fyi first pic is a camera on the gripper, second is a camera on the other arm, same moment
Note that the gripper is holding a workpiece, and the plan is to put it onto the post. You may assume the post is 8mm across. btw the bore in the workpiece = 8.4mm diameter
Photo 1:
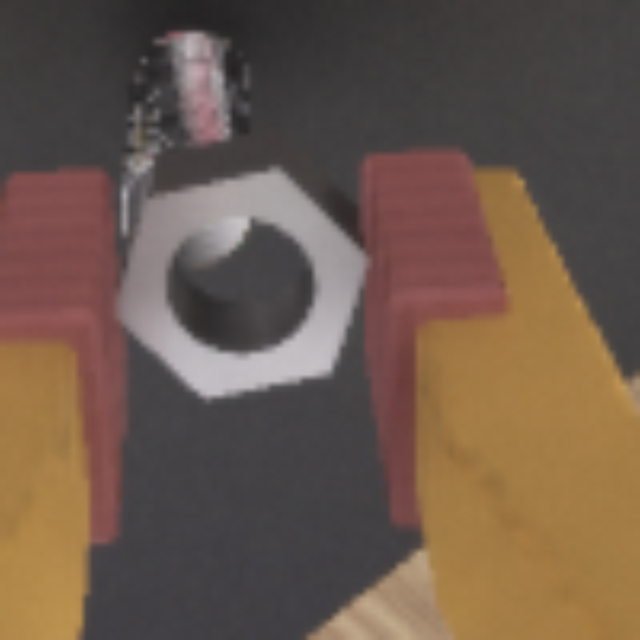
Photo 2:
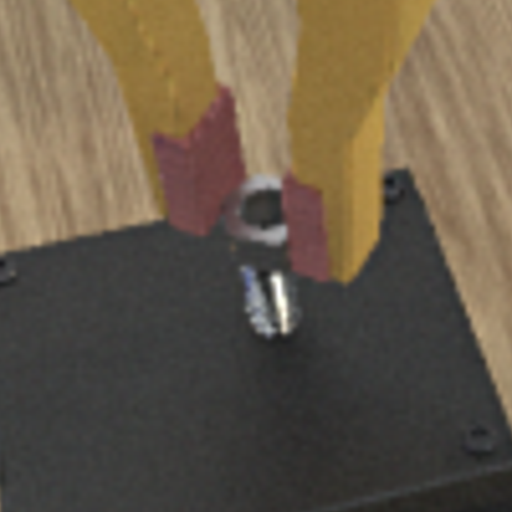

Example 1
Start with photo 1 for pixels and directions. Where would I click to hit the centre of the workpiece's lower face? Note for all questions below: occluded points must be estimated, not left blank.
[243, 237]
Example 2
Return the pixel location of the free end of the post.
[186, 211]
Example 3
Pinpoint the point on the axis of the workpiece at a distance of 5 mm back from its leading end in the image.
[241, 273]
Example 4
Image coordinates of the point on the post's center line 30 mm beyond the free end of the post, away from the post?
[176, 473]
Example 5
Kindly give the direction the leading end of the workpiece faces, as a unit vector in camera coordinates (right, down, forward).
[0.04, -0.38, 0.92]
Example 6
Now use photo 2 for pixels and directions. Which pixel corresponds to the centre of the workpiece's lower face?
[273, 241]
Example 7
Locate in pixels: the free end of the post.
[260, 228]
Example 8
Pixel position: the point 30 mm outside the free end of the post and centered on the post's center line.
[233, 72]
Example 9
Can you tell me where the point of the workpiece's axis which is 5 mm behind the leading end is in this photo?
[269, 217]
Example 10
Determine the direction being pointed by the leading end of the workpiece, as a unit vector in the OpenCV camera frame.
[0.00, 0.53, 0.85]
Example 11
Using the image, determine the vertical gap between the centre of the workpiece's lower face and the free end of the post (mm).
0.4 mm
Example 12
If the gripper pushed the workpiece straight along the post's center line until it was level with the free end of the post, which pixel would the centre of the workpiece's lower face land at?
[273, 242]
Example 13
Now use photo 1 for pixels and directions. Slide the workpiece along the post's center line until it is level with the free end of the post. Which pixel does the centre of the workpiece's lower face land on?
[243, 235]
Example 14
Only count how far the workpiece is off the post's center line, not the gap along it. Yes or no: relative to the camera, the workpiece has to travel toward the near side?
Yes
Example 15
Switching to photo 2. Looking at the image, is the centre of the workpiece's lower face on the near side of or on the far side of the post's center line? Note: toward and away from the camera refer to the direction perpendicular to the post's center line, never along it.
Near side
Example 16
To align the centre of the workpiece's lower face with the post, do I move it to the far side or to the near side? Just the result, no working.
Far side
